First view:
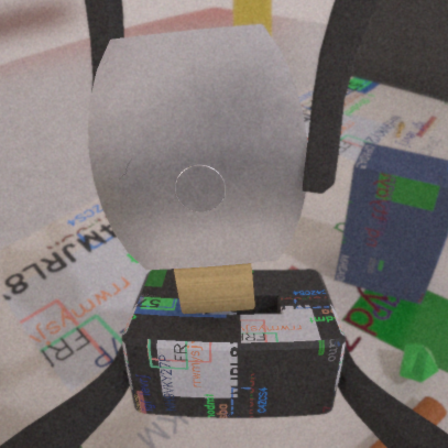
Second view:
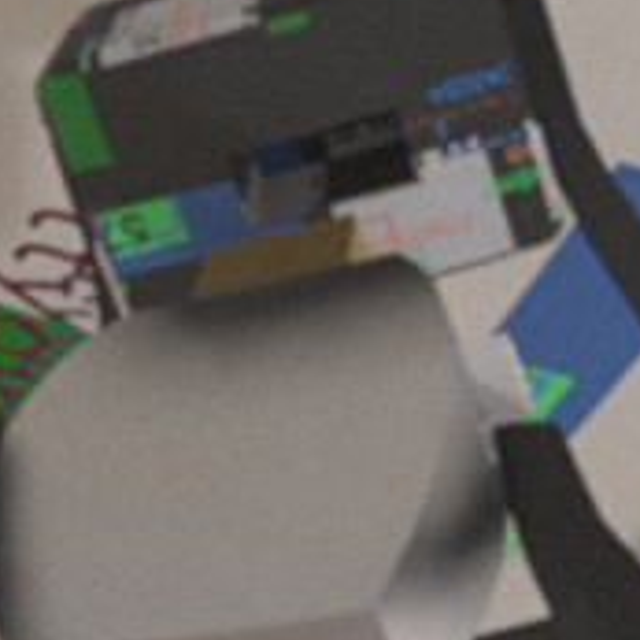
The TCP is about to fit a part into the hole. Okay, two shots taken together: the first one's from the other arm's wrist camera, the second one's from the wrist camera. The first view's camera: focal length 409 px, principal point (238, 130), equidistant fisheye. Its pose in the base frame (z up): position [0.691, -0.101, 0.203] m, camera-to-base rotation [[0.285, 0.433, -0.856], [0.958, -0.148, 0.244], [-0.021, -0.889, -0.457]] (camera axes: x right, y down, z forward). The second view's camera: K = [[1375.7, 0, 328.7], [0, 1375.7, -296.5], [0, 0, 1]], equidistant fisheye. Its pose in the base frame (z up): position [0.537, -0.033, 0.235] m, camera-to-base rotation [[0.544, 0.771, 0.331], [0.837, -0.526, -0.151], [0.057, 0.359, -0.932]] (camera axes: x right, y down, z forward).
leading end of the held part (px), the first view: (218, 303)
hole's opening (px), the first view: (242, 303)
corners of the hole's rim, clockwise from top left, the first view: (206, 294), (278, 294), (281, 313), (203, 313)
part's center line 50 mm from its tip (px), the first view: (193, 95)
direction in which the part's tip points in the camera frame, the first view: [0.08, 0.97, 0.23]
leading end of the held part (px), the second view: (291, 255)
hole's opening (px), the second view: (323, 170)
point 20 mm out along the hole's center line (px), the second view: (322, 248)
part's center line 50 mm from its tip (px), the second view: (231, 570)
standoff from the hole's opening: 4.6 mm
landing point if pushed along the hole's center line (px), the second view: (292, 237)
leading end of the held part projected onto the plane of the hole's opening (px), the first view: (218, 318)
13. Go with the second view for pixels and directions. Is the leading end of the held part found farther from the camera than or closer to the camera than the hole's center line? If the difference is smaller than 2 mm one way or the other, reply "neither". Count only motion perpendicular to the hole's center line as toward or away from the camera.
farther
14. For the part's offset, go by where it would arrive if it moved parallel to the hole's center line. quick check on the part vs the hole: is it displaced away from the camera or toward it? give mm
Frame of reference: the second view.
away from the camera, 8.6 mm
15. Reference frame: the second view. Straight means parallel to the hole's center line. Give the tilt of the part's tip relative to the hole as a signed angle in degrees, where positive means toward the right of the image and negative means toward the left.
+3.5°
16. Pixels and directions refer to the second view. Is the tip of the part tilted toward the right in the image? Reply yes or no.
yes
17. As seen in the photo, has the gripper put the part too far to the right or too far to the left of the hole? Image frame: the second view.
It has put it too far to the left.
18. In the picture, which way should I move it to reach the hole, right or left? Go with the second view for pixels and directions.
right
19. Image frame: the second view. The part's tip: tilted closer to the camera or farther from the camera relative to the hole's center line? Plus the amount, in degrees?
closer, 5.5°
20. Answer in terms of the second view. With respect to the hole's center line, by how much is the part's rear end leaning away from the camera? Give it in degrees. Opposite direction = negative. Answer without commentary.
5.5
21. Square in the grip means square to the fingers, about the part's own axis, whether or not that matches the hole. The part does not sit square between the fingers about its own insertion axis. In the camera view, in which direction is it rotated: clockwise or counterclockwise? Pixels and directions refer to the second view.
Counterclockwise
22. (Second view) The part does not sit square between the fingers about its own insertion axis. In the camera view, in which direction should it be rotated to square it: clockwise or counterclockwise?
Clockwise
